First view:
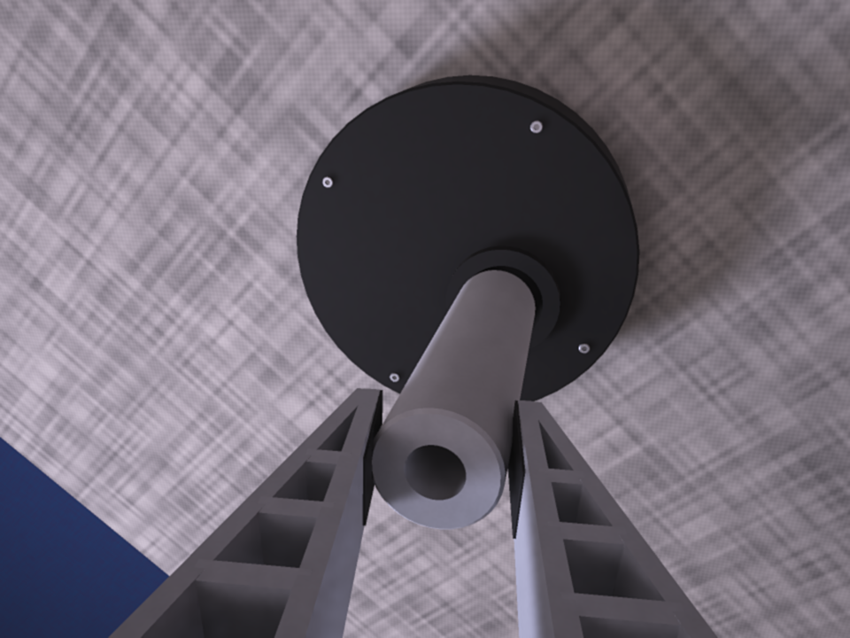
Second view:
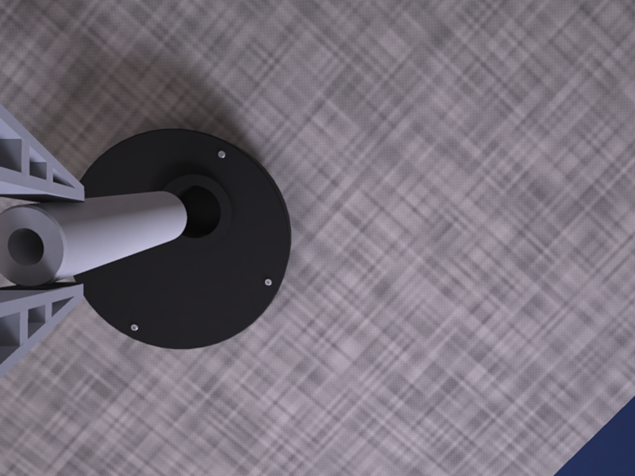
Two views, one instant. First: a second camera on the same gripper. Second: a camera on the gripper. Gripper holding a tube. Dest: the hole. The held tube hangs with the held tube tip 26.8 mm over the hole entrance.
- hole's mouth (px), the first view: (501, 303)
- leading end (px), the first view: (495, 308)
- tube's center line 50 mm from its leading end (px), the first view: (474, 366)
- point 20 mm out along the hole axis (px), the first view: (495, 326)
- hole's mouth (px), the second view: (194, 212)
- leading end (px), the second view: (162, 216)
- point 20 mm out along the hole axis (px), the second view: (185, 214)
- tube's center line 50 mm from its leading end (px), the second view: (112, 227)
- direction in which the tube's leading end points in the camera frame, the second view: [0.09, -0.14, 0.99]
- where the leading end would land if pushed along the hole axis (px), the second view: (176, 212)
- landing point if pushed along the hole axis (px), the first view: (503, 279)
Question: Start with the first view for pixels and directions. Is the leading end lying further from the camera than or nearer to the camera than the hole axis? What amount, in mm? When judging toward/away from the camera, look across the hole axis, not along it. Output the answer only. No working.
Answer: nearer, 9.8 mm
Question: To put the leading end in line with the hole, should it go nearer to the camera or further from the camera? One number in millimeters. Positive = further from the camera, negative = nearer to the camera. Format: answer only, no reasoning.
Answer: +9.8
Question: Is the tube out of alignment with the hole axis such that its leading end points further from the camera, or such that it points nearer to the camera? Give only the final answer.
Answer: further
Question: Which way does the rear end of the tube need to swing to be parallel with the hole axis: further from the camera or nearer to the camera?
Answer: further
